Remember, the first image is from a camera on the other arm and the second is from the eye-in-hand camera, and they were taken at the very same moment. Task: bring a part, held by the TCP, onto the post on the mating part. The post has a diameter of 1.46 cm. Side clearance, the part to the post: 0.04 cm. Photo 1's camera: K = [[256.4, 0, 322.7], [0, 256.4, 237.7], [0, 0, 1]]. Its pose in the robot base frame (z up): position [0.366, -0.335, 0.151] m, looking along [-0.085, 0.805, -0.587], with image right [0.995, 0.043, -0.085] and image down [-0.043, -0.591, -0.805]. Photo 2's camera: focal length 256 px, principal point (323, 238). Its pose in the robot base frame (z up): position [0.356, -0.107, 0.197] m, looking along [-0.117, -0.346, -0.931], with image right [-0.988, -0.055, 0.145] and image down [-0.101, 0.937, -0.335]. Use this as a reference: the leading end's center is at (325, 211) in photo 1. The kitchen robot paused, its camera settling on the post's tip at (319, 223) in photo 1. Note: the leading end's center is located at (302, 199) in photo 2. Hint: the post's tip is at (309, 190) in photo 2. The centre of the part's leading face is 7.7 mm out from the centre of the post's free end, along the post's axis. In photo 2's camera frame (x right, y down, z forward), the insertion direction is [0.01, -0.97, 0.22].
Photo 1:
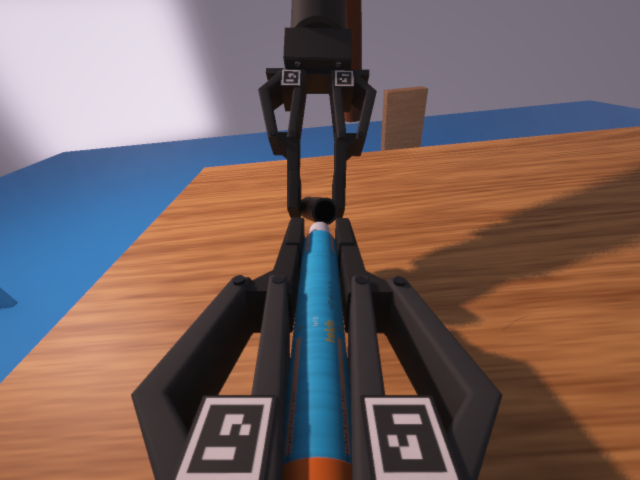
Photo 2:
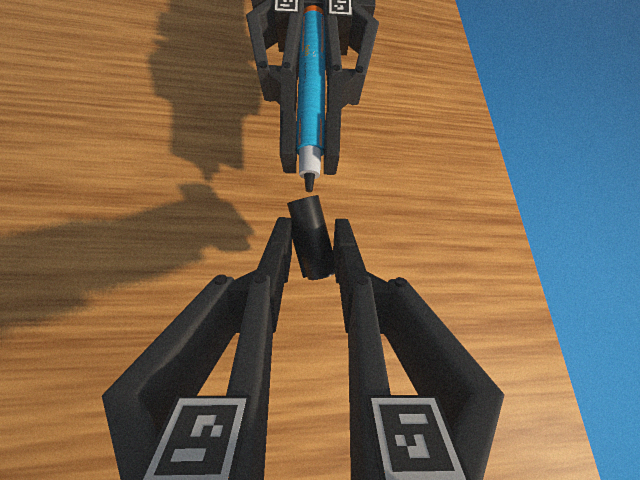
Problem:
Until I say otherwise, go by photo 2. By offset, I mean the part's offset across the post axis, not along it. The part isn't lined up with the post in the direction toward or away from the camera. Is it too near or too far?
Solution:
Too near
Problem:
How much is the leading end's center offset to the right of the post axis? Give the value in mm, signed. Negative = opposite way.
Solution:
-3.8
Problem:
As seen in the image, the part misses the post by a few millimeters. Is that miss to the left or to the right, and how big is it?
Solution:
To the left, 3.8 mm
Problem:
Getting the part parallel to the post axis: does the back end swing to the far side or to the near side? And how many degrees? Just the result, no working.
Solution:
19 degrees to the near side
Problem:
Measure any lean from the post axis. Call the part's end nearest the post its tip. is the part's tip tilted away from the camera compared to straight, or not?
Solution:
no
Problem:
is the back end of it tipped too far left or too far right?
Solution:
right
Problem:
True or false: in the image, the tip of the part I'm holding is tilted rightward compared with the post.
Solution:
False
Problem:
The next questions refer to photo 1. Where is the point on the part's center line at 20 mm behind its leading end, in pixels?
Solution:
(317, 209)
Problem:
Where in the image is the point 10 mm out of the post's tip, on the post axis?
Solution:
(320, 217)
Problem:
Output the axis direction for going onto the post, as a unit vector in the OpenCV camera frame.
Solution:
[0.01, 0.49, -0.87]
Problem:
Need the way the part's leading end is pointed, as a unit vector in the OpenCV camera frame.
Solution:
[0.29, 0.16, -0.94]
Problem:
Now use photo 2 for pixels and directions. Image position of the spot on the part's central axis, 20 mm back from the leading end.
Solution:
(311, 231)
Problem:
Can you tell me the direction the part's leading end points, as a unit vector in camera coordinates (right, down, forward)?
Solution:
[-0.25, -0.96, -0.12]
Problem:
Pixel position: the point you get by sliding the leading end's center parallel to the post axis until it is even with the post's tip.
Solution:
(303, 186)
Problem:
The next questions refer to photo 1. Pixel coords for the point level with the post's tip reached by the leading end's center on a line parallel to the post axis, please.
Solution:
(325, 216)
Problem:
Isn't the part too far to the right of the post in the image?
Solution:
Yes
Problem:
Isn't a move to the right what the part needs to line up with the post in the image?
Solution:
No
